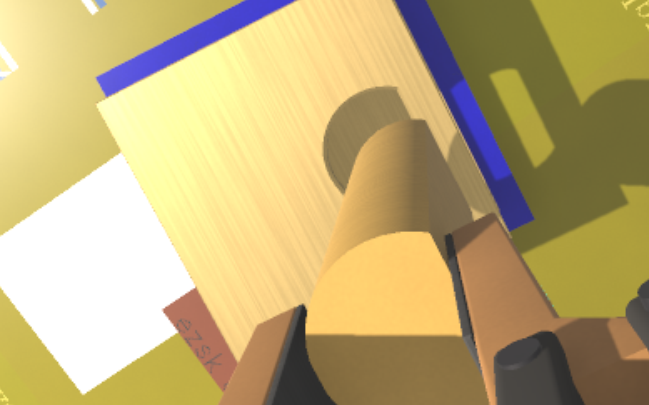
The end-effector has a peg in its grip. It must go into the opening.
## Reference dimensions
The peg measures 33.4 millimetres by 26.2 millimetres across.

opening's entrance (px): (386, 149)
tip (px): (415, 182)
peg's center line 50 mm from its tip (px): (414, 248)
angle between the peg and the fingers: 2 degrees
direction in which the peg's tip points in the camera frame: [0.05, -0.16, 0.99]

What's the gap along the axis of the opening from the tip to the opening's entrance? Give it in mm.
Hard to tell from nearly end-on: roughly 12 to 36 mm. A side view would settle it.
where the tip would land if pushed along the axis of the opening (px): (413, 161)

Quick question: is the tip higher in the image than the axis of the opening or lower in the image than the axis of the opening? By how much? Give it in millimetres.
lower, 3.5 mm

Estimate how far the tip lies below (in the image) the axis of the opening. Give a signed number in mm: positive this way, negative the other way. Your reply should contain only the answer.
3.5

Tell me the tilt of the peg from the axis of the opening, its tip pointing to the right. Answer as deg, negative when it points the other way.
1

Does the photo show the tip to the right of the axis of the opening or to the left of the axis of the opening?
right

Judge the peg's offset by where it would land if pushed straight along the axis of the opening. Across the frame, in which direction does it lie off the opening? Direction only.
right
